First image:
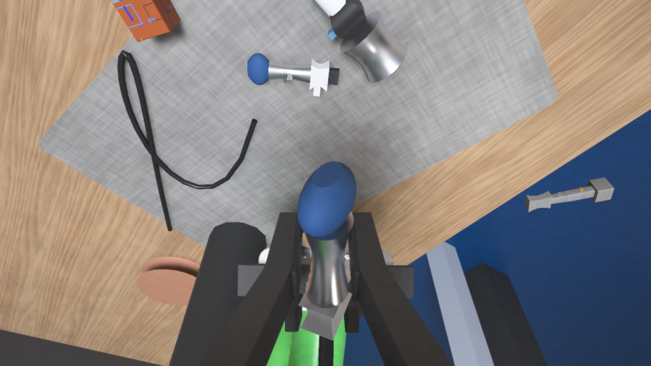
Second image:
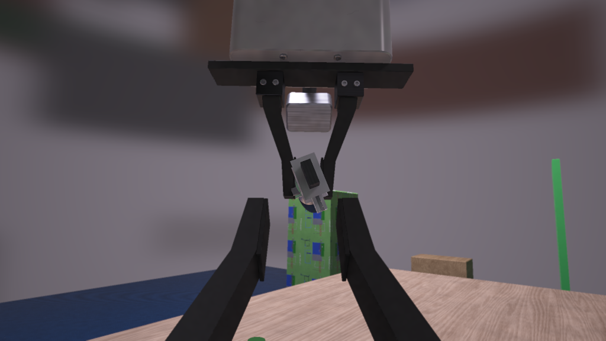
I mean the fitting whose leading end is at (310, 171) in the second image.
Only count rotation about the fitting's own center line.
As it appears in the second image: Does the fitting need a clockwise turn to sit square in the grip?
yes
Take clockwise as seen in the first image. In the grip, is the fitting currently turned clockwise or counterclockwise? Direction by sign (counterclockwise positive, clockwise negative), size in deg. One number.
-22
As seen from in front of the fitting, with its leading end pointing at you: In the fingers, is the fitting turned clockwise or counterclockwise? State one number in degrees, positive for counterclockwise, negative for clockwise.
+22
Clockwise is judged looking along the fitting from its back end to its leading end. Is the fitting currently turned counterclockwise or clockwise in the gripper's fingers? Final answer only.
clockwise
